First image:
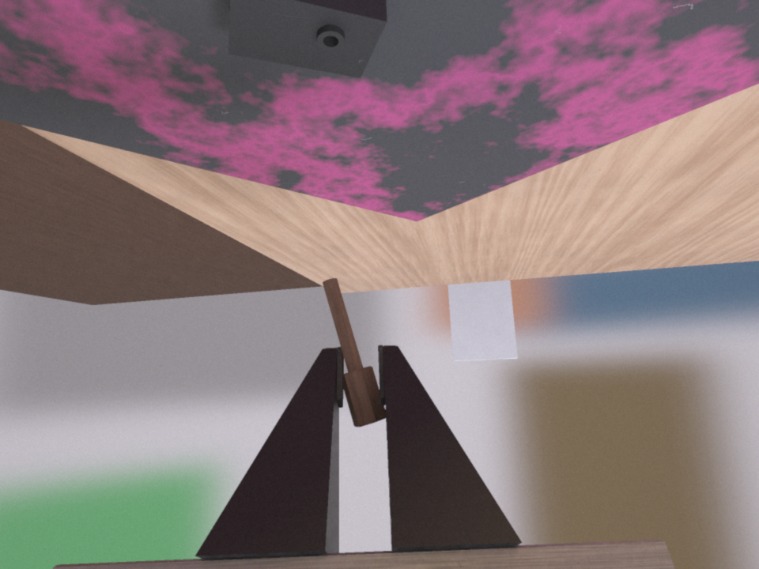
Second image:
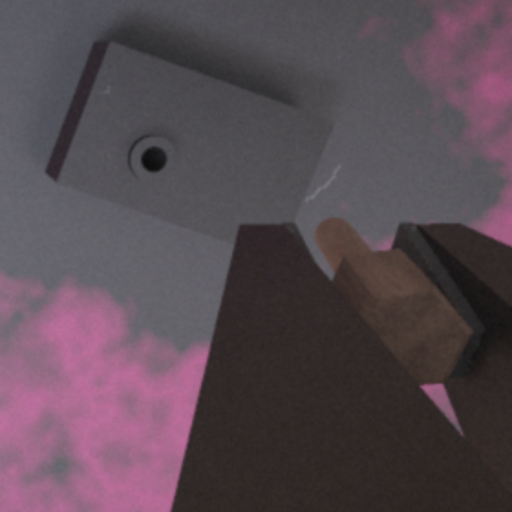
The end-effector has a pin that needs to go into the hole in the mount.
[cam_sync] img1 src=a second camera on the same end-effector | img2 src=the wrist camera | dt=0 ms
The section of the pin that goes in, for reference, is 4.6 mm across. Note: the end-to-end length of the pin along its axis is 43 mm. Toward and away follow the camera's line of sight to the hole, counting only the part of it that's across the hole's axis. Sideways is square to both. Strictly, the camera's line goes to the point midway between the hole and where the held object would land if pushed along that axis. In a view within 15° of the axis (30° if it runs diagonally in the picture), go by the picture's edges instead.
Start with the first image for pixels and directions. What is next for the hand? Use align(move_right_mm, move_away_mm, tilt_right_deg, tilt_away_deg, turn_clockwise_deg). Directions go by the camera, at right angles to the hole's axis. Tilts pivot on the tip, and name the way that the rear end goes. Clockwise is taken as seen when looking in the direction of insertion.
align(1.9, -0.1, -15, 3, 0)
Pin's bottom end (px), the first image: (329, 280)
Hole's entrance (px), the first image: (330, 41)
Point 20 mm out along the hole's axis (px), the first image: (332, 94)
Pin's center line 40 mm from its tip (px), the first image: (367, 412)
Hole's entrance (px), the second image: (153, 159)
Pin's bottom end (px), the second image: (334, 235)
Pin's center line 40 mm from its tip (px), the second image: (401, 329)
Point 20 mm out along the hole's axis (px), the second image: (181, 171)
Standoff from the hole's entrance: 82.3 mm
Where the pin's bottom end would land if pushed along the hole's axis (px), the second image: (163, 159)
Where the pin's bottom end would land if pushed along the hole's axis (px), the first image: (325, 41)
